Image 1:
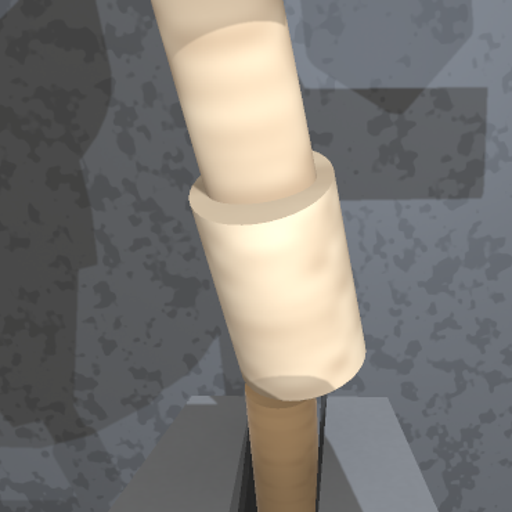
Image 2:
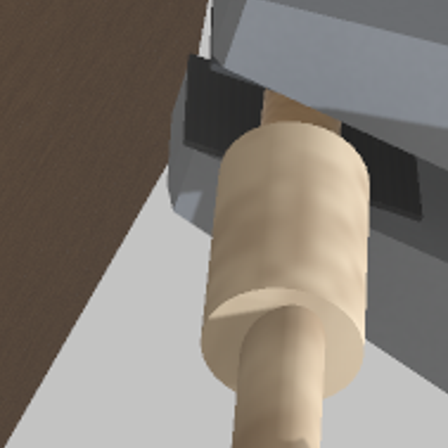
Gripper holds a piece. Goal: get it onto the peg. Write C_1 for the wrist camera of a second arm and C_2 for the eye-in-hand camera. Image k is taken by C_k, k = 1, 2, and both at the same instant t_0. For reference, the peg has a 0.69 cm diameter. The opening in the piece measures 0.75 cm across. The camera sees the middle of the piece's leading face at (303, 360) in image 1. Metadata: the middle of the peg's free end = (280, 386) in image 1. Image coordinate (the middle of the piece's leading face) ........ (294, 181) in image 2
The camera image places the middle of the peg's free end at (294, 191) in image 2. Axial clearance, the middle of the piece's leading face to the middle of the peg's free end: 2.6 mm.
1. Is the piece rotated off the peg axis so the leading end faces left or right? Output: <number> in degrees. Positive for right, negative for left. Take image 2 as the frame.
-1
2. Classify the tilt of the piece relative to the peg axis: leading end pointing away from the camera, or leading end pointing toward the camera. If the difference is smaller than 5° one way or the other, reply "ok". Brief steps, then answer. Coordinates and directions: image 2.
Leading end at (294, 181)
20 mm back along its center line: (281, 361)
If it were straight, that would be at (280, 329)
The difference has a component of 33.6 px away from the camera
At about 11.18 px/mm, that's 33.6 / 11.18 = 3.0 mm
Its back end leans asin(3.0 / 20) = 9° that way, so its leading end points toward the camera
Answer: Toward
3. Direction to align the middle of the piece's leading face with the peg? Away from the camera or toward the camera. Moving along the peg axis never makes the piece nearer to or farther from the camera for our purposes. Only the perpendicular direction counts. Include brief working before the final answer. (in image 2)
Image 2: leading end at (294, 181), peg at (294, 191)
Image 1: leading end at (303, 360), peg at (280, 386)
Let g be the gap along the axis, d the offset away from image 2's camera, and s the offset to the right in image 2
s ≈ -0.1 mm
In image 2 it looks -0.7 mm out along the axis: 0.52 g + 0.85 d = -0.7
In image 1 it looks 2.3 mm out along the axis: 0.79 g - 0.09 d - 0.61 s = 2.3
Solving: g = 2.6 mm, d = -2.4 mm
Answer: Away
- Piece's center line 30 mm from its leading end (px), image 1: (227, 44)
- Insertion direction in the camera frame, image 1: [0.00, 0.72, 0.70]
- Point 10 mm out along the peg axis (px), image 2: (287, 259)
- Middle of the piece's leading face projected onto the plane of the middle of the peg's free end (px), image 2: (296, 164)
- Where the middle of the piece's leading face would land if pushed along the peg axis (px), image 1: (304, 381)
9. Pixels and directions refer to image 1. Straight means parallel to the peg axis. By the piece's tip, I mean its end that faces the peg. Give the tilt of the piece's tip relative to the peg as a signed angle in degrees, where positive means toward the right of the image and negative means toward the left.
+8°
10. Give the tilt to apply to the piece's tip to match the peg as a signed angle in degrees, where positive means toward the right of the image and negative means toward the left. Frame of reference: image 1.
-8°
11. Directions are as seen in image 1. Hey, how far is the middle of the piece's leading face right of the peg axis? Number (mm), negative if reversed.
2.4
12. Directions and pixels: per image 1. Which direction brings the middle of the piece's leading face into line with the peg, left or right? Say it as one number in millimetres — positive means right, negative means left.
-2.4
